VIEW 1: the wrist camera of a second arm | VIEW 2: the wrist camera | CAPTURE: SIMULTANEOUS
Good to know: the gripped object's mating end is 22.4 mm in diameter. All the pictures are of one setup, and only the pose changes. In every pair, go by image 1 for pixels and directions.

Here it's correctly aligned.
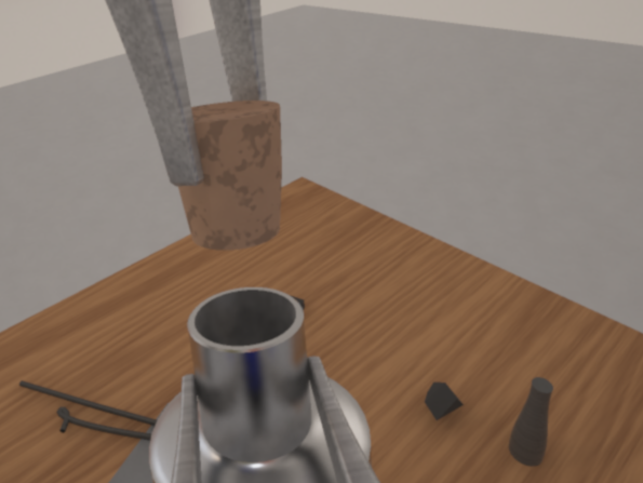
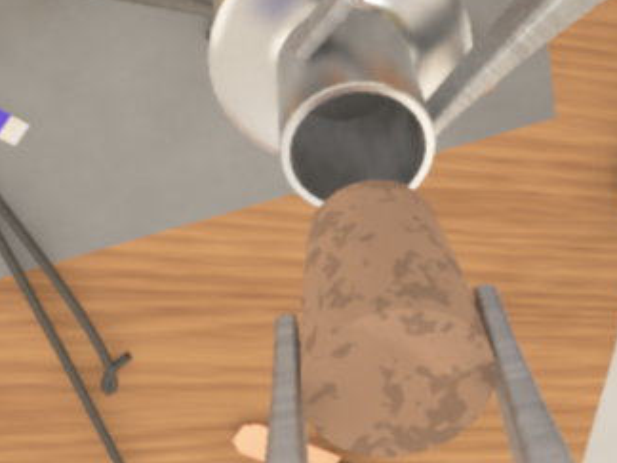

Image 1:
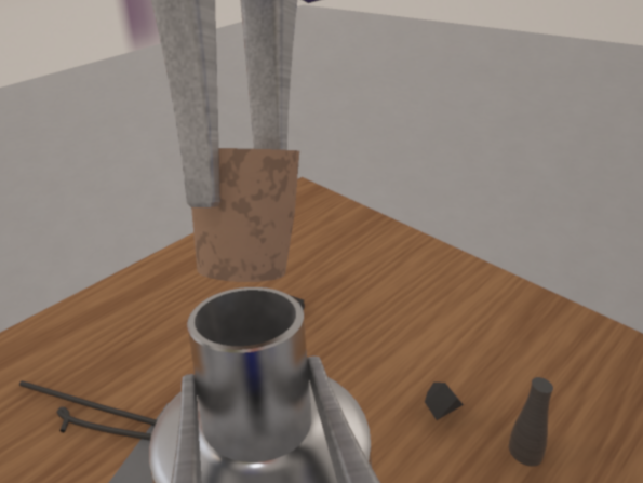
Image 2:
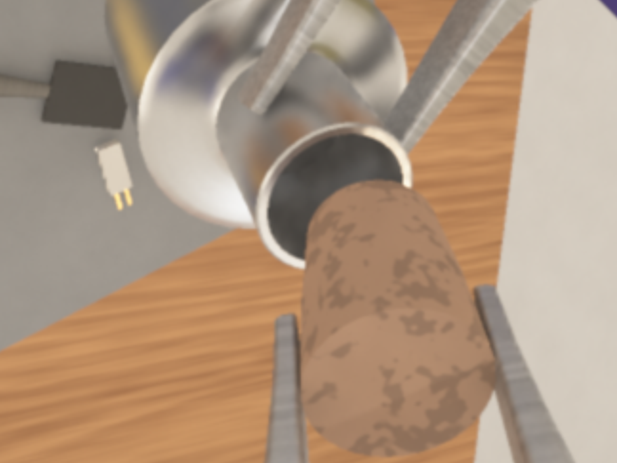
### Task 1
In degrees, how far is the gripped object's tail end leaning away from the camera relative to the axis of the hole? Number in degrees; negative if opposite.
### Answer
14
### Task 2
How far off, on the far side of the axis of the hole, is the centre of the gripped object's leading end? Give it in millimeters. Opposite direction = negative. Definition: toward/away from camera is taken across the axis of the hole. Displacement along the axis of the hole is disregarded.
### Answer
-1.9
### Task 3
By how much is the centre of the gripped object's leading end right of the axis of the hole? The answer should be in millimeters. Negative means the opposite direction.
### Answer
0.2

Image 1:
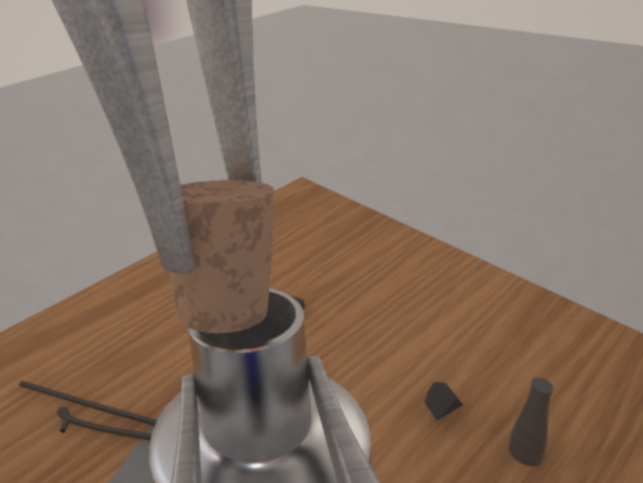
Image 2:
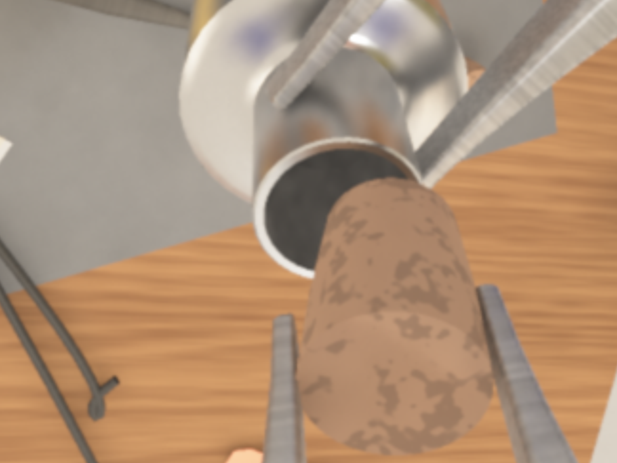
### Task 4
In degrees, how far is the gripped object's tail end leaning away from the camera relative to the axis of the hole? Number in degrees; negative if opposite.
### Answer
6
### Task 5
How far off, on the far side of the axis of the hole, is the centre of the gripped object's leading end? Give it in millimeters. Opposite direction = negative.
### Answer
-5.2
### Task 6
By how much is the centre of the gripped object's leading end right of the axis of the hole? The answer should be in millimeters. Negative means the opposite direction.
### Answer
-4.9

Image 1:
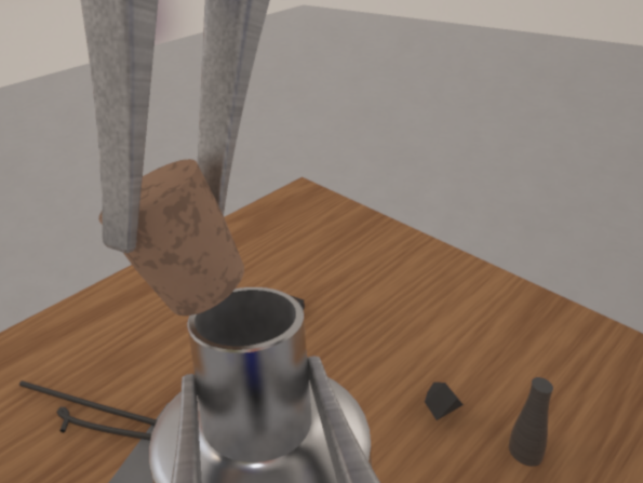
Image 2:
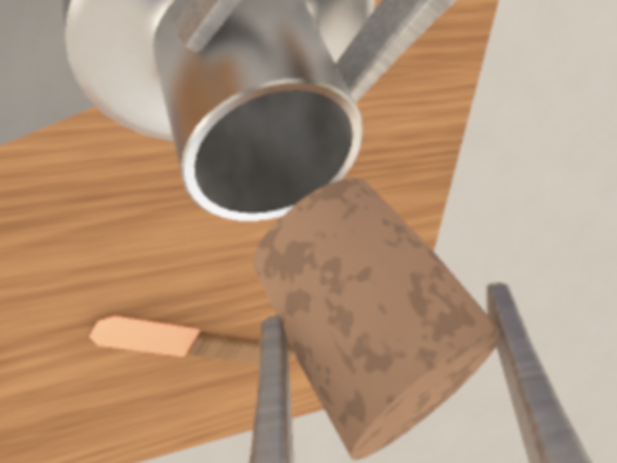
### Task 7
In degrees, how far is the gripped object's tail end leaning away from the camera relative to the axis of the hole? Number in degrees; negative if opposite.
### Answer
-4
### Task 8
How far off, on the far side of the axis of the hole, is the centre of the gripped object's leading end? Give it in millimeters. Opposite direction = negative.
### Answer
2.8
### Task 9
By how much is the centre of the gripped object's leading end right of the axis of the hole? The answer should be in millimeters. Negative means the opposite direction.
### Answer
-7.8

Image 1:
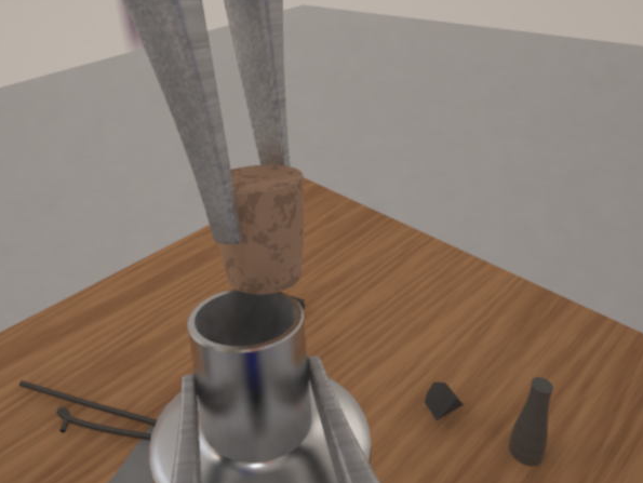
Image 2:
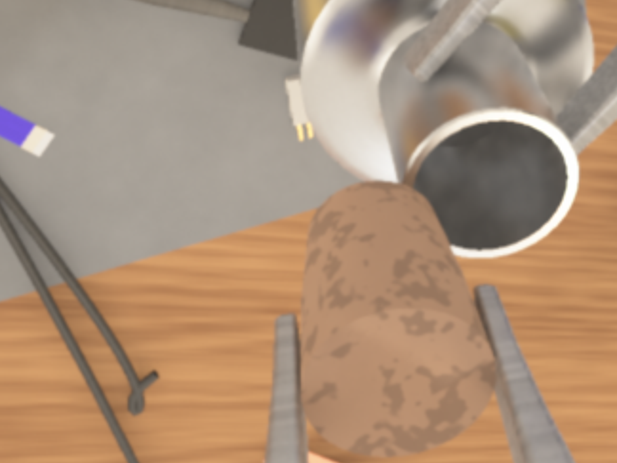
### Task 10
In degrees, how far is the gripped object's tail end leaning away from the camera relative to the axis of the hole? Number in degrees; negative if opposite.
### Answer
0
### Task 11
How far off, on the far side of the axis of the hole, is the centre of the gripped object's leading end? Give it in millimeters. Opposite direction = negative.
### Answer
17.8
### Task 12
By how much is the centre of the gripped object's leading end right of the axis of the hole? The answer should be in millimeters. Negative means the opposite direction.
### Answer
5.7
